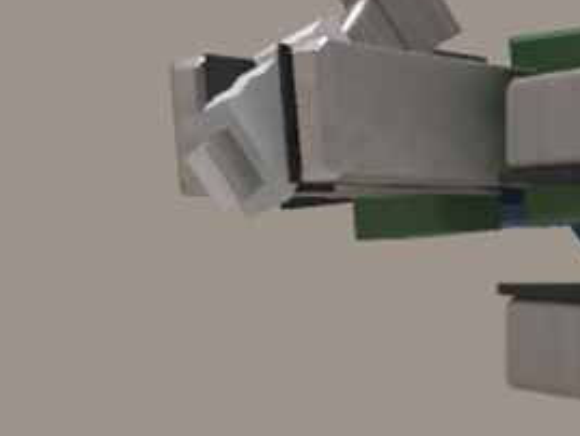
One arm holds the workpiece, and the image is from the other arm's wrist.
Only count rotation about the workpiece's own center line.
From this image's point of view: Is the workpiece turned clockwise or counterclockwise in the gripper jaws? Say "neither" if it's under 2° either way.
Counterclockwise
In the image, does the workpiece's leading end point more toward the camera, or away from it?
Toward
